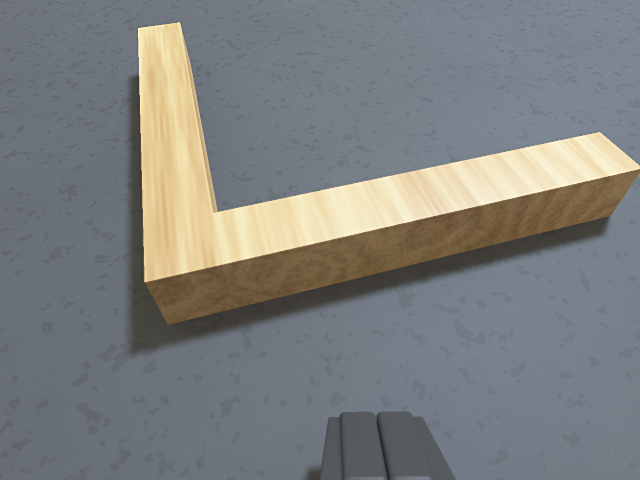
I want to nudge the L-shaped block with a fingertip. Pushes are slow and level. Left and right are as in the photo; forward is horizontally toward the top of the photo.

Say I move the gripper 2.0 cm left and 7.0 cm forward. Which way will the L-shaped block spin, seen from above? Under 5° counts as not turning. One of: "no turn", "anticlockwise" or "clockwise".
no turn

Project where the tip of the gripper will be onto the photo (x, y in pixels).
[298, 216]

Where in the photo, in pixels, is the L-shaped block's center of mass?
[279, 168]

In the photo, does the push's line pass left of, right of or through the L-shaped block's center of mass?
Through it
